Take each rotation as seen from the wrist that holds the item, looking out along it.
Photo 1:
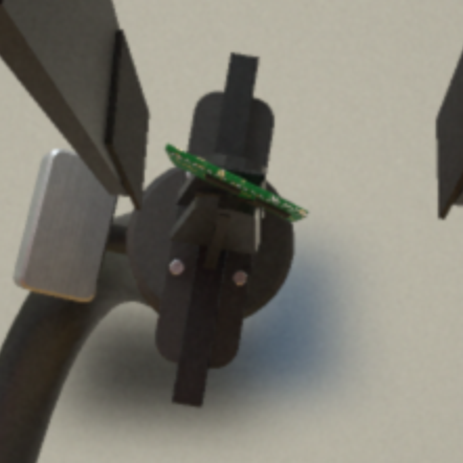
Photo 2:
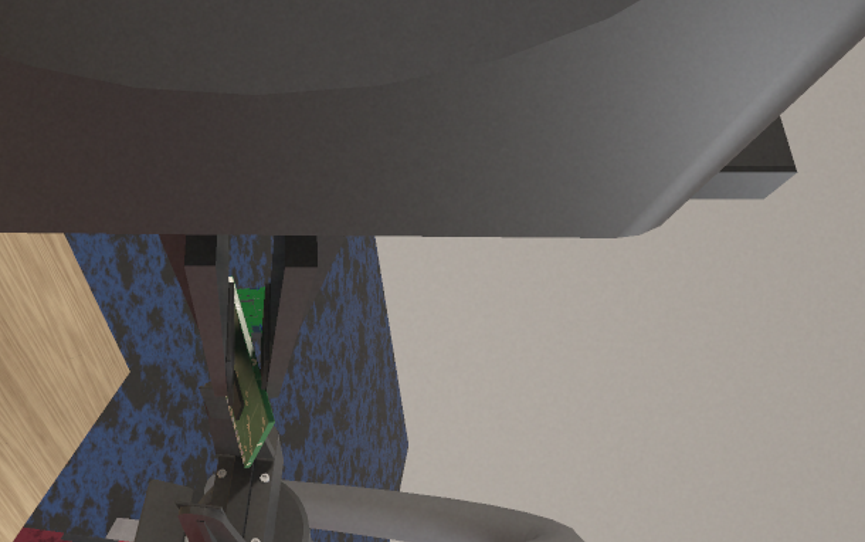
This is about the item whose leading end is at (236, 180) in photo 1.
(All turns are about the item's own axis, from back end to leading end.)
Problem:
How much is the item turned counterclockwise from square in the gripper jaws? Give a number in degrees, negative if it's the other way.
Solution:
16
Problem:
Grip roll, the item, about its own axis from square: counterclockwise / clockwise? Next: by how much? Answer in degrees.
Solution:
Counterclockwise, 16°
